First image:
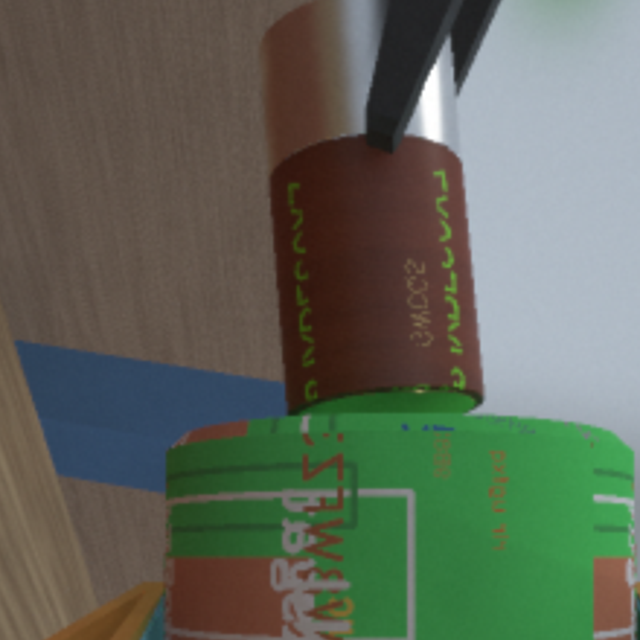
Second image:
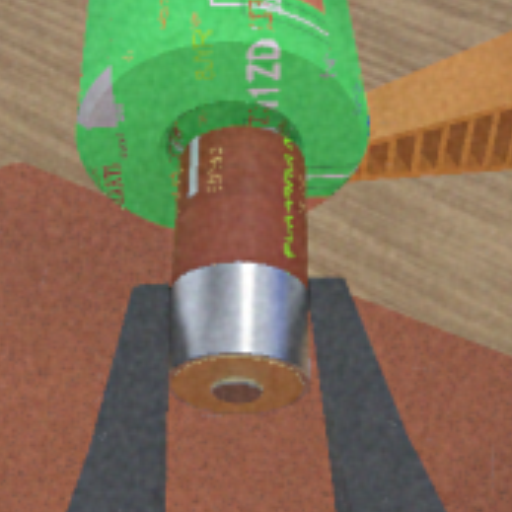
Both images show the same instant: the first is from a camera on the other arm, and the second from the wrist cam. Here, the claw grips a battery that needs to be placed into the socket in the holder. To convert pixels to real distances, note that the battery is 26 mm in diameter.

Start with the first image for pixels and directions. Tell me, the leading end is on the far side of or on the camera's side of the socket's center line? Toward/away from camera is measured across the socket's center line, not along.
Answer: camera's side
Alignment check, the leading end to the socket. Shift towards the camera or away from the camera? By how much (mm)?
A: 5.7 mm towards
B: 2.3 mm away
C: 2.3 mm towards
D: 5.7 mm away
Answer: B
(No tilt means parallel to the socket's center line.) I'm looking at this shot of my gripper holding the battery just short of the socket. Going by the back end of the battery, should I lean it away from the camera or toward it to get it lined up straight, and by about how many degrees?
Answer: Toward the camera, 4°
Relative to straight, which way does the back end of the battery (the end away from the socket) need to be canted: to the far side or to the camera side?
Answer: Camera side
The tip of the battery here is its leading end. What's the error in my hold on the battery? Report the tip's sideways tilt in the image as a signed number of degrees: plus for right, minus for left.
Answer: 5°
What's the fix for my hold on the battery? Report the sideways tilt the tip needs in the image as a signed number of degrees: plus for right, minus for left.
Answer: -5°
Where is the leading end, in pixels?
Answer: (386, 411)
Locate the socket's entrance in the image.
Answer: (386, 441)
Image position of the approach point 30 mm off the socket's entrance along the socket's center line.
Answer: (386, 217)
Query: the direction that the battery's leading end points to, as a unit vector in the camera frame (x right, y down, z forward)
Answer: [0.09, 0.99, -0.09]
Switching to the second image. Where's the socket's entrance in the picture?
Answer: (230, 152)
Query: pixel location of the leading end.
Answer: (242, 165)
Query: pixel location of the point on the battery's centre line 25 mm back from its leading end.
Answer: (240, 268)
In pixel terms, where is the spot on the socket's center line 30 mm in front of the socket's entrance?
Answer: (236, 268)
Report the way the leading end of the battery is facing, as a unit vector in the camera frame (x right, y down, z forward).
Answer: [0.04, -0.78, 0.63]
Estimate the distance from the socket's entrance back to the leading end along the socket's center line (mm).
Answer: 3.6
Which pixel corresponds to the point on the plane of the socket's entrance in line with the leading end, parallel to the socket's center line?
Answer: (241, 152)
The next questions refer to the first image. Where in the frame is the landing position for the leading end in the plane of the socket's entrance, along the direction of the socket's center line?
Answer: (386, 439)
